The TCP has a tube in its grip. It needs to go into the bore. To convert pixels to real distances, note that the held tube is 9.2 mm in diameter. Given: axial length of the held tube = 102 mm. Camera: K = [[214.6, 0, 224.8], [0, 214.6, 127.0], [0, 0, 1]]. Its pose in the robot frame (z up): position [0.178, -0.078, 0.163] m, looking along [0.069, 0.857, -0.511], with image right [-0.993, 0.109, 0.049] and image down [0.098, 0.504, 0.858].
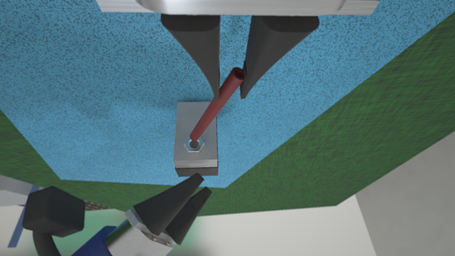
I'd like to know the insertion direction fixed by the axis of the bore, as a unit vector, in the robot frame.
[0.15, 0.99, 0.00]
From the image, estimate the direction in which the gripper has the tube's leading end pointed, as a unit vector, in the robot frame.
[0.46, 0.88, -0.12]
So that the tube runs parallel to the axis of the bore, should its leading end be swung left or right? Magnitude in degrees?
right, 17.4°
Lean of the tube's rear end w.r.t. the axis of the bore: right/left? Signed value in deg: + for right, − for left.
+17.4
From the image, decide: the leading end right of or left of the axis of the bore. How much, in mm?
right, 1.4 mm
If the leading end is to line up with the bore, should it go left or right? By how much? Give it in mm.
left, 1.4 mm
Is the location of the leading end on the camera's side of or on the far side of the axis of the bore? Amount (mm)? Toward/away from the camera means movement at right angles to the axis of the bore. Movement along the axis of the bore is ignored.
far side, 1.1 mm
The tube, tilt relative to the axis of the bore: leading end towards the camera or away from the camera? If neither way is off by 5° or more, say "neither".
away
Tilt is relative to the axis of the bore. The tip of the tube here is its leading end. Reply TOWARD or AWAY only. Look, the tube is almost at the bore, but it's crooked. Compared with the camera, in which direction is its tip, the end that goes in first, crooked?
AWAY
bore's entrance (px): (194, 143)
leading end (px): (194, 136)
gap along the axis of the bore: 11.9 mm
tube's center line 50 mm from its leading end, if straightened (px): (189, 105)
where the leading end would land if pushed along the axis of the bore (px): (195, 142)
